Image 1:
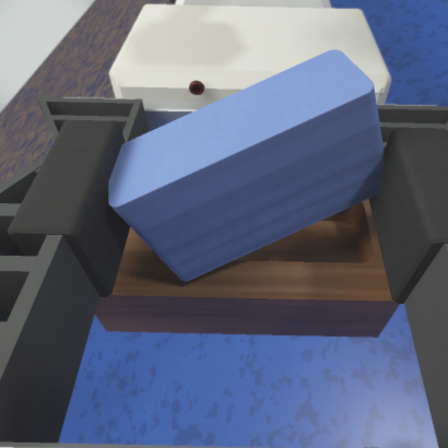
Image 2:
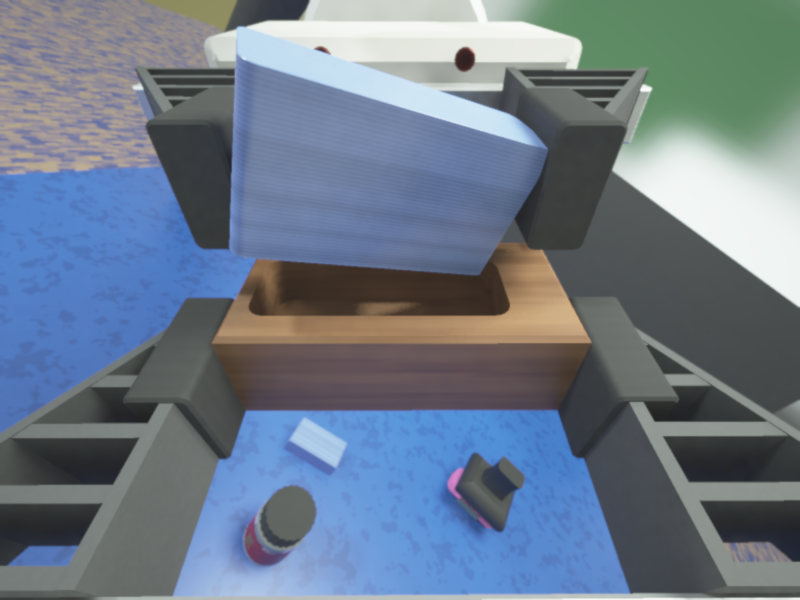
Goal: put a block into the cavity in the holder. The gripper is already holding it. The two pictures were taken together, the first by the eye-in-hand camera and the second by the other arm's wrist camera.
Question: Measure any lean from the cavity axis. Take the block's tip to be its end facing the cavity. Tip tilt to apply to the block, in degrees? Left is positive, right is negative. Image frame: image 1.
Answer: +19°

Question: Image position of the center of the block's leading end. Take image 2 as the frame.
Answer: [367, 241]

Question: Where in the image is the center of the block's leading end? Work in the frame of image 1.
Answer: [274, 208]

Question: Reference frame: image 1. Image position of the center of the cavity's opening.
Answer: [262, 224]

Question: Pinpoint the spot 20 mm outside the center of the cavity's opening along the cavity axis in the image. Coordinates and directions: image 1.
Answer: [265, 165]

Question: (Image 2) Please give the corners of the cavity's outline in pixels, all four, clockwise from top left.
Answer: [270, 259], [494, 259], [514, 315], [243, 316]

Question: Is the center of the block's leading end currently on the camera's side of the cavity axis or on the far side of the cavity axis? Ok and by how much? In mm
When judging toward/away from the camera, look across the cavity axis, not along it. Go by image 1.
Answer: 1.4 mm to the camera's side

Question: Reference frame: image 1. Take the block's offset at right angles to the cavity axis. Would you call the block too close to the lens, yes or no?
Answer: Yes

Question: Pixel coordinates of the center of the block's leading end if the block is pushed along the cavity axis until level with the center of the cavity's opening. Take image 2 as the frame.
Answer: [370, 280]

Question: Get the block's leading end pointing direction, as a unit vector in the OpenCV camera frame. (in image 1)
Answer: [0.31, 0.69, 0.65]

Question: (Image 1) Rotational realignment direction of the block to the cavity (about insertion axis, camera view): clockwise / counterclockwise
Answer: clockwise

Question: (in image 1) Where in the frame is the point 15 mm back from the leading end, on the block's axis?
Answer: [251, 160]

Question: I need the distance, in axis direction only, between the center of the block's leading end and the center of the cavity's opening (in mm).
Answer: 8.7

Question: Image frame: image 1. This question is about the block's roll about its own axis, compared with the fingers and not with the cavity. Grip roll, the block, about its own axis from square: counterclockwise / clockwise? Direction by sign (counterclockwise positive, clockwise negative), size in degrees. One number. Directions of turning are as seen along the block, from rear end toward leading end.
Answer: 18

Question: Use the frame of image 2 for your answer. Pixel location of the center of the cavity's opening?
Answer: [381, 285]

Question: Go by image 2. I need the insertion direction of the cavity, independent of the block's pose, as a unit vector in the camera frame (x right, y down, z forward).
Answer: [0.00, 0.75, 0.66]

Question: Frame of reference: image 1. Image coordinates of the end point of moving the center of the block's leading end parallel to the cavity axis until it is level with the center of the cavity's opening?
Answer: [272, 231]

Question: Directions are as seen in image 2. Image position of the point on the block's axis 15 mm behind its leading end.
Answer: [393, 162]
